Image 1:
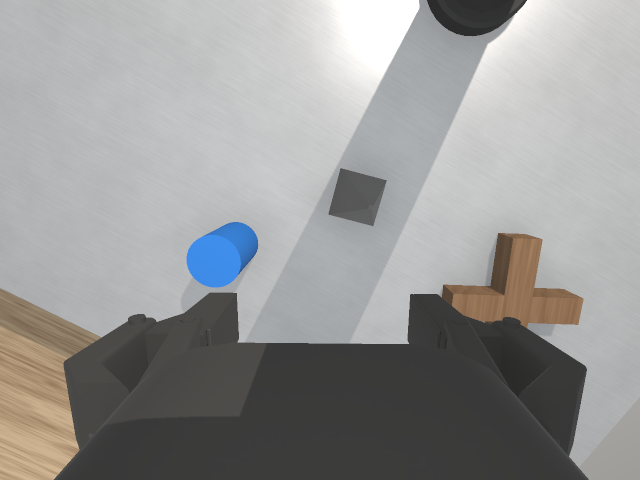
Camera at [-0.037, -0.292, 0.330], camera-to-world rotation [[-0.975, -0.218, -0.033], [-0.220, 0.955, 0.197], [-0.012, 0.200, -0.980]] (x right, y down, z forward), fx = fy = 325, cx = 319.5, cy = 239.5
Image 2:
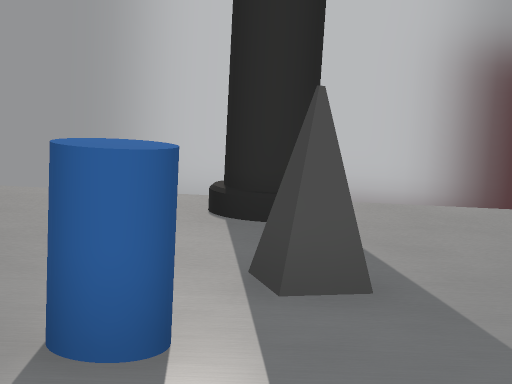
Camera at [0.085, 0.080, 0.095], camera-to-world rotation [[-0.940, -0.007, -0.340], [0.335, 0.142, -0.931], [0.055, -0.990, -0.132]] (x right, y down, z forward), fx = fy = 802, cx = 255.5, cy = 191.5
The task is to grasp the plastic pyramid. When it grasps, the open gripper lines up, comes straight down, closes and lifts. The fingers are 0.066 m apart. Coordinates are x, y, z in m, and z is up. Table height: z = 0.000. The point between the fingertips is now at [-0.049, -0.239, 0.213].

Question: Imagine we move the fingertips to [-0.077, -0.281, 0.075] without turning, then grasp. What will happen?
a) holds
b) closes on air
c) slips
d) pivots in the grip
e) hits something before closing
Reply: a

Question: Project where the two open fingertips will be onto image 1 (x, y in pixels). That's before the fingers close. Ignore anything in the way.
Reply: [328, 198] and [413, 199]
